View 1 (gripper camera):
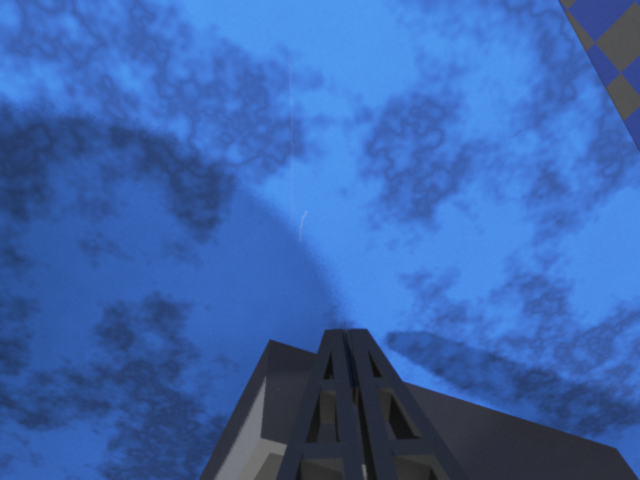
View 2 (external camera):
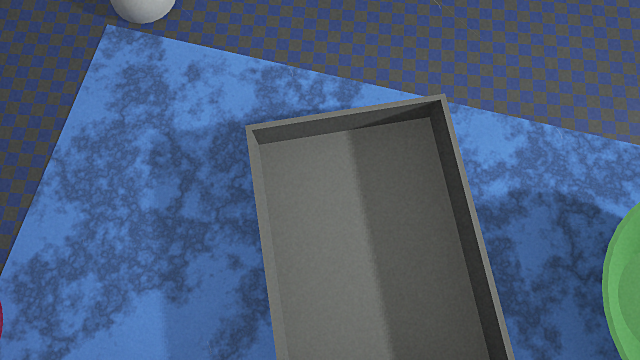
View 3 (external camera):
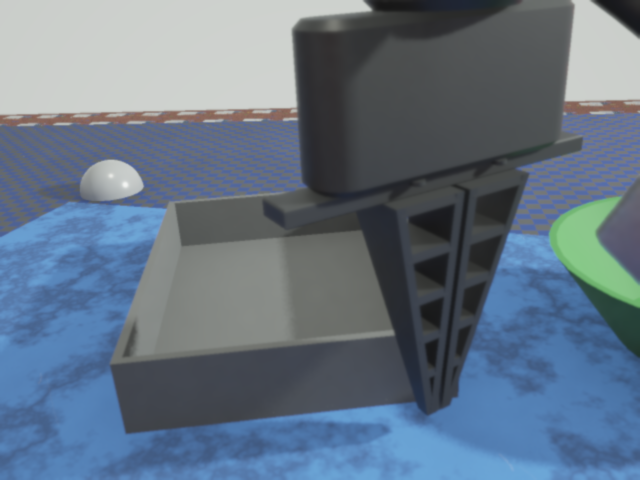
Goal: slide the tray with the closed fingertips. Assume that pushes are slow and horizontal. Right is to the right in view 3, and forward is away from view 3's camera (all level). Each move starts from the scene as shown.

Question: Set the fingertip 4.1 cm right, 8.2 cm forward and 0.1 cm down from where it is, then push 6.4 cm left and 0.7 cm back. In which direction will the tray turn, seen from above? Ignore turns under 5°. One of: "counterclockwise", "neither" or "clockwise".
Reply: clockwise

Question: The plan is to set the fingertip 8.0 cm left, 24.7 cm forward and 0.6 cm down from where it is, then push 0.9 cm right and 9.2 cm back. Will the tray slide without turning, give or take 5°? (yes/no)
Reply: yes

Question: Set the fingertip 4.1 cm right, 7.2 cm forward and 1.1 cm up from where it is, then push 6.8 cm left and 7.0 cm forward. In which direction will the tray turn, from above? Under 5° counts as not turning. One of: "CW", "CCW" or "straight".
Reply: CCW

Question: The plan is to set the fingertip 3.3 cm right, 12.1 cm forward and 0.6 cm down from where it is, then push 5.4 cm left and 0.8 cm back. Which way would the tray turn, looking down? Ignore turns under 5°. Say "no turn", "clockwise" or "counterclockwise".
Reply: no turn

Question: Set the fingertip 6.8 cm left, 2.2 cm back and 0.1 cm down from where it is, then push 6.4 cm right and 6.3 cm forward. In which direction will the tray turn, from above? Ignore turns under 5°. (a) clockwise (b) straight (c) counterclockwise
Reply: c

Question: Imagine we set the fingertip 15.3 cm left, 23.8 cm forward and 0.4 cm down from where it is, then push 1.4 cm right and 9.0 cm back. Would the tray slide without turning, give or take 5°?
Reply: No.

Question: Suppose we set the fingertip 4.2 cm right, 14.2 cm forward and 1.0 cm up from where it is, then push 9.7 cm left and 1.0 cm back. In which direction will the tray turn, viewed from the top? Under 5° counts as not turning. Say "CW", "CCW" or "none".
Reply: CCW

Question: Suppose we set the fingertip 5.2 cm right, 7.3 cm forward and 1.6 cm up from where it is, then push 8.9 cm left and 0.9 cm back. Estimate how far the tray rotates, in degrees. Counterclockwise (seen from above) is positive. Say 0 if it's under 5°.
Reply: -18

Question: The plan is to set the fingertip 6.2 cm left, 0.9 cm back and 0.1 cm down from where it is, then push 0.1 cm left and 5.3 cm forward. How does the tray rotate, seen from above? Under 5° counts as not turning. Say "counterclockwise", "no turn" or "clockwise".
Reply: no turn

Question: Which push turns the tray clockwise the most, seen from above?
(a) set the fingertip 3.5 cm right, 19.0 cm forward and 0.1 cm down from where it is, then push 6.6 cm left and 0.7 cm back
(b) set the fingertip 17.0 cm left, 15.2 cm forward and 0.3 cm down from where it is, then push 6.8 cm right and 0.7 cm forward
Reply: (b)

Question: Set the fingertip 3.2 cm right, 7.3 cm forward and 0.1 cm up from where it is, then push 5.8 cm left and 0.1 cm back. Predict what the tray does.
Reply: It slides, and turns clockwise by about 15° (seen from above).

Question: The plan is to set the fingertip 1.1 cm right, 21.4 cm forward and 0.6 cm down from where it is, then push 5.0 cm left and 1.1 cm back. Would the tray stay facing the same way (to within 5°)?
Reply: No

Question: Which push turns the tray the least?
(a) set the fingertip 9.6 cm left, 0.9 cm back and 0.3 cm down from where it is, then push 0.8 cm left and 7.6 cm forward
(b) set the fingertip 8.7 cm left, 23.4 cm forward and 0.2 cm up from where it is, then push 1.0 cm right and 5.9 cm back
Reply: (b)
